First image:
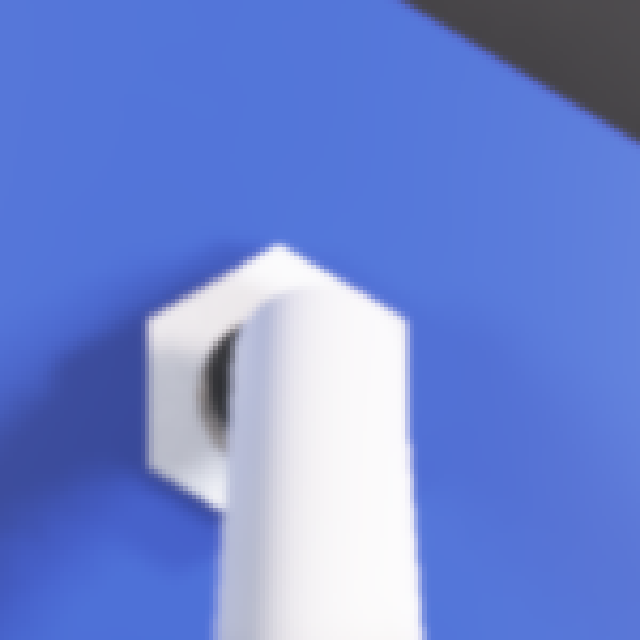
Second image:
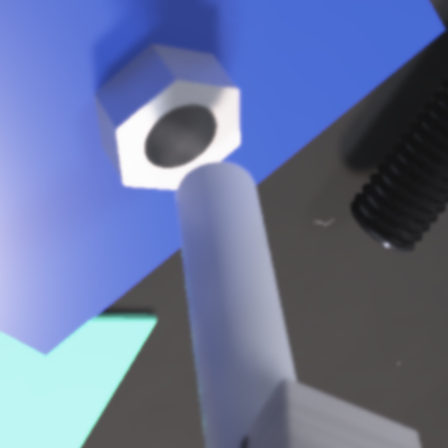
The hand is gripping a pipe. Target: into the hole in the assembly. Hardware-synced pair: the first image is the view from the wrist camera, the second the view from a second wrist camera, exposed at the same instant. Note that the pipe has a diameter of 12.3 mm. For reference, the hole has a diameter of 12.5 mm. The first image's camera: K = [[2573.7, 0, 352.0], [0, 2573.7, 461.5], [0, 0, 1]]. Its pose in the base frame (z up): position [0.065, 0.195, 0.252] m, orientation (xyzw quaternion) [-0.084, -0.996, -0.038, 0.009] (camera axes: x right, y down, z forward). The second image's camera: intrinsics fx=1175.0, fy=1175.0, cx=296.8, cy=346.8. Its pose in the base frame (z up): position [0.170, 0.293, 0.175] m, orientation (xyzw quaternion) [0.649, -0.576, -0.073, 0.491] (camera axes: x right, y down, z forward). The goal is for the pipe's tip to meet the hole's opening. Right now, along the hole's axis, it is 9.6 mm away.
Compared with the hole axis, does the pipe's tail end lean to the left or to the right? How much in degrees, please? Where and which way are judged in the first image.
1 degree left
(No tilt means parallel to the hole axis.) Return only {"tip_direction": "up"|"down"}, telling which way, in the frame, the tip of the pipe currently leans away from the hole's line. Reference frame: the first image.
{"tip_direction": "up"}
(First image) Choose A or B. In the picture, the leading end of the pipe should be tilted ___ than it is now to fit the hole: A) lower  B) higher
A
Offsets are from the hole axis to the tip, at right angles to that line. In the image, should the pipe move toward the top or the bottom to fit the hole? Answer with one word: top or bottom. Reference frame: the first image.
bottom
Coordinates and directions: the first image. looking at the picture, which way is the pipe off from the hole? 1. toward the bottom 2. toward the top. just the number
2
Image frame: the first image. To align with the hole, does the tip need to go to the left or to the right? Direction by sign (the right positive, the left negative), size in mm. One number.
-3.0
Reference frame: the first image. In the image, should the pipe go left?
Yes
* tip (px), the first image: [317, 360]
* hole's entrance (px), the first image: [277, 394]
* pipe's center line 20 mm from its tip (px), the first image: [317, 486]
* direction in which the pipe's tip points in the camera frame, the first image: [-0.01, -0.46, 0.89]
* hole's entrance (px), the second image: [180, 137]
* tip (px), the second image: [216, 195]
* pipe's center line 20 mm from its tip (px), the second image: [229, 278]
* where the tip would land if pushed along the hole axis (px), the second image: [188, 154]
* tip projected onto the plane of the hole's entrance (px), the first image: [315, 355]
